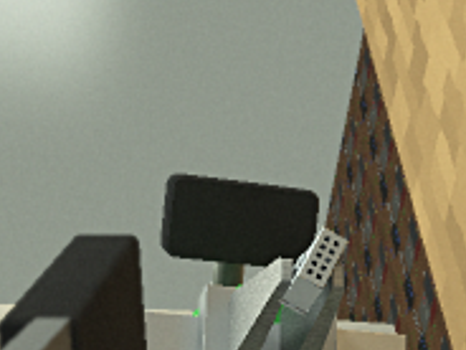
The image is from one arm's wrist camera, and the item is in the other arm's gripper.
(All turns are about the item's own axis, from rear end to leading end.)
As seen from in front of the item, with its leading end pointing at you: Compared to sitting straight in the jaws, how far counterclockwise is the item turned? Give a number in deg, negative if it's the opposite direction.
-25
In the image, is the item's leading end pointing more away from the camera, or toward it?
toward
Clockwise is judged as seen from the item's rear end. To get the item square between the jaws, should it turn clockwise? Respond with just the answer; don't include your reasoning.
yes
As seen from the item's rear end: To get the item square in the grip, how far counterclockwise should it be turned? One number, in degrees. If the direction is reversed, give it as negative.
-25
